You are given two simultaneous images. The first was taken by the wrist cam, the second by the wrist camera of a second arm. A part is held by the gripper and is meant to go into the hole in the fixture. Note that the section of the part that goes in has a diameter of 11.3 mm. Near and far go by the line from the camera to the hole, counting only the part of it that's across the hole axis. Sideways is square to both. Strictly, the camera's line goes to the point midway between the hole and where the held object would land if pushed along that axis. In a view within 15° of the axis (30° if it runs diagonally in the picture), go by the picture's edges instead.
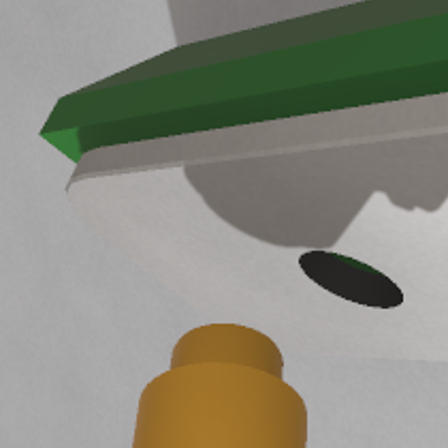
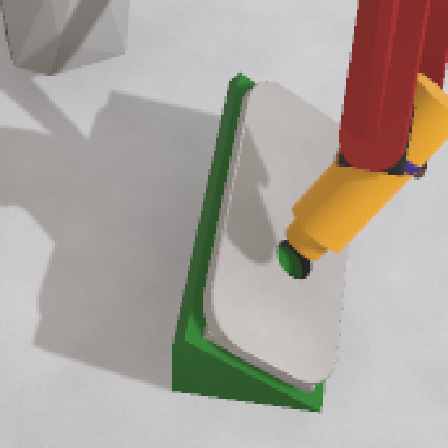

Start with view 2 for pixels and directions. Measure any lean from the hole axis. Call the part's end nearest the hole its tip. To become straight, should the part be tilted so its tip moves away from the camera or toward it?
It should be tilted so its tip moves away from the camera.
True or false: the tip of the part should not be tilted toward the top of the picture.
False
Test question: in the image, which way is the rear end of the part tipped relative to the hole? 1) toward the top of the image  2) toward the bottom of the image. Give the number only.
1
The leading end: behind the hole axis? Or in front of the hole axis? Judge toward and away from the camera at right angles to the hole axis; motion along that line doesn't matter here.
In front
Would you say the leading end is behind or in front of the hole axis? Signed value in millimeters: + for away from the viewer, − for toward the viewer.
-9
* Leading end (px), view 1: [227, 355]
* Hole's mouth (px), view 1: [350, 280]
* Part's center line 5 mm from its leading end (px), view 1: [223, 400]
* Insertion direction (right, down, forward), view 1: [0.37, -0.73, 0.57]
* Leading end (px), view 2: [301, 245]
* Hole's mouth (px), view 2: [294, 259]
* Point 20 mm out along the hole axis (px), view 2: [344, 225]
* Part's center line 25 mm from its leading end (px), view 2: [367, 174]
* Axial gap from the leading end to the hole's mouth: 12 mm
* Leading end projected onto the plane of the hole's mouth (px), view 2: [271, 265]
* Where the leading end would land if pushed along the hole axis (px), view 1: [271, 248]
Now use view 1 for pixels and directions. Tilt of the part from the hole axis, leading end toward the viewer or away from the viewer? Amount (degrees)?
18° away
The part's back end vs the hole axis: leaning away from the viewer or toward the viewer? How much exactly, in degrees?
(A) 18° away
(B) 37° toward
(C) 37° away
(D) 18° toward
D
